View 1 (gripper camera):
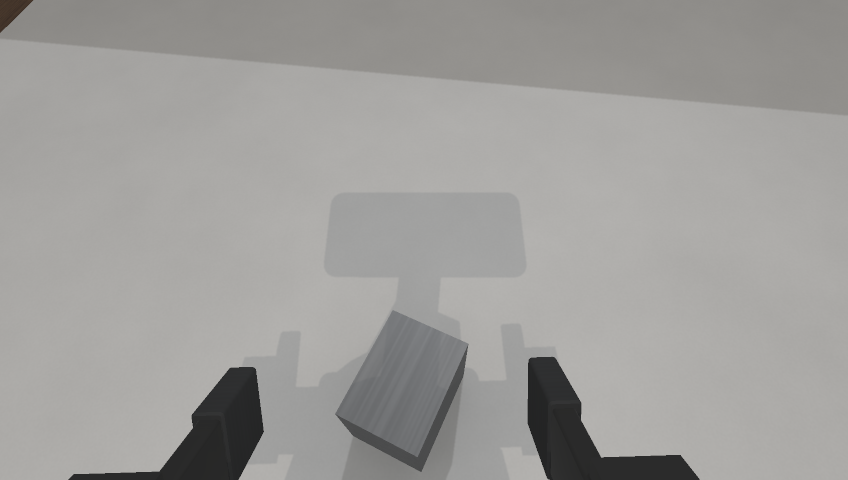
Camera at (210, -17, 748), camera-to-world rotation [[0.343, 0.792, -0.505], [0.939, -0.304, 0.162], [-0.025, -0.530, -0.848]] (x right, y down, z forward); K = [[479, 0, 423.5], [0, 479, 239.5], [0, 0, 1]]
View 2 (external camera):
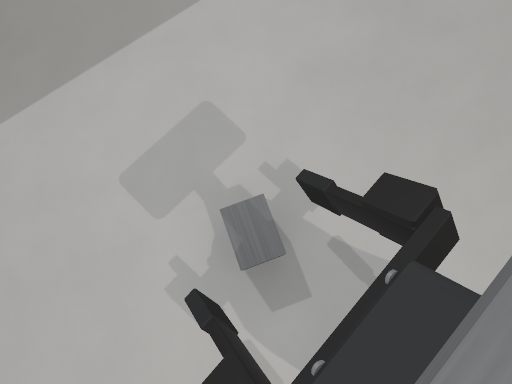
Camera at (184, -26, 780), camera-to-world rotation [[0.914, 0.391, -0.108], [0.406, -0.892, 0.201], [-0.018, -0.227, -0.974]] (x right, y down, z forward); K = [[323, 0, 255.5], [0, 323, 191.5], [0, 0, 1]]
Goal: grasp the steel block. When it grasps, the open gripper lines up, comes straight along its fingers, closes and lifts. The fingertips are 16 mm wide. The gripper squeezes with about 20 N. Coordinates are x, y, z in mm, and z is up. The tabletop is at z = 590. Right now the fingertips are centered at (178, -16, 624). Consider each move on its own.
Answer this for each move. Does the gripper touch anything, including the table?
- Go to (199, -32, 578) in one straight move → Yes.
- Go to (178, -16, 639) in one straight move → No.
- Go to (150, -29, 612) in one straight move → Yes.
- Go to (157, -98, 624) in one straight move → Yes.
